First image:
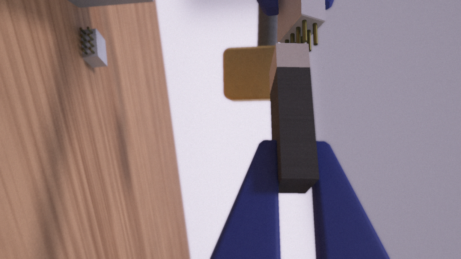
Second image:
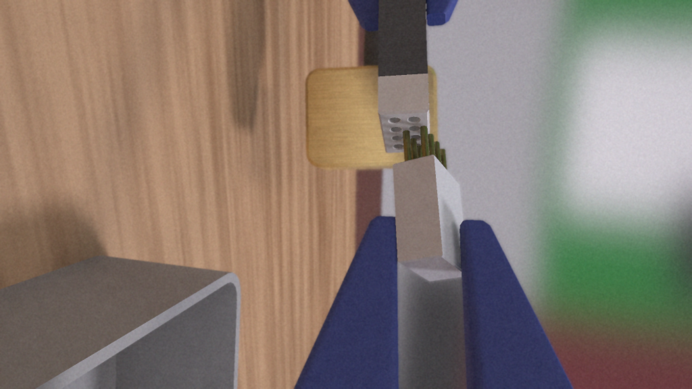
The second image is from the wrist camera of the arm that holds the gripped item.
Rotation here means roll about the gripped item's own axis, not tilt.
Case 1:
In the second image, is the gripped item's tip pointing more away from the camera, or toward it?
away
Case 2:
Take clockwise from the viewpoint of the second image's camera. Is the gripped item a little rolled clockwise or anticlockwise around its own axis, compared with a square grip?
anticlockwise
